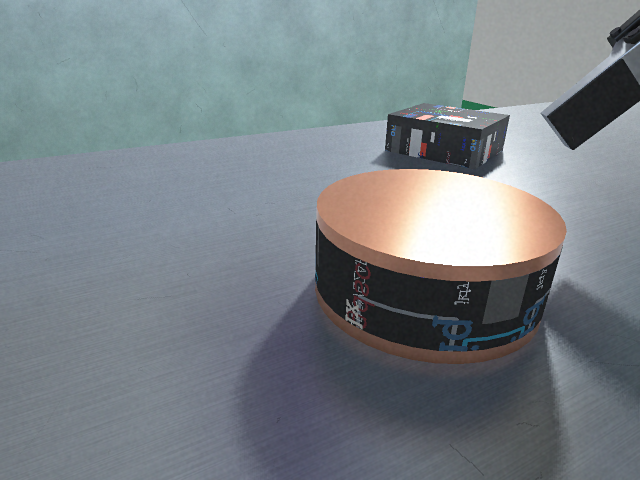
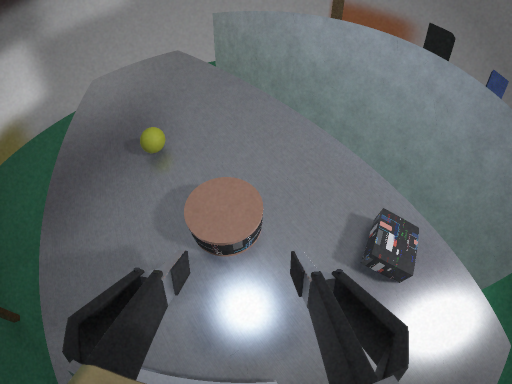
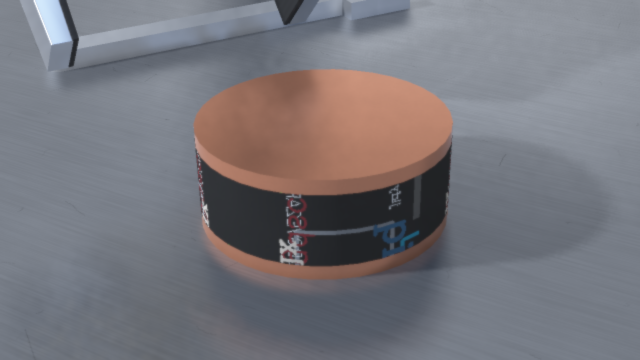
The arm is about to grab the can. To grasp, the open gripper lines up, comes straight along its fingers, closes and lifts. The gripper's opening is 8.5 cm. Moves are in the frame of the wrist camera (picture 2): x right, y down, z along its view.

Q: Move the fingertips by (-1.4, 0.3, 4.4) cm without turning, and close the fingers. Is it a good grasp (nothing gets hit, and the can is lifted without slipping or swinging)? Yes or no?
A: No

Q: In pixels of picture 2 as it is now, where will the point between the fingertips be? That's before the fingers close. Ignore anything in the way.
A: (228, 251)
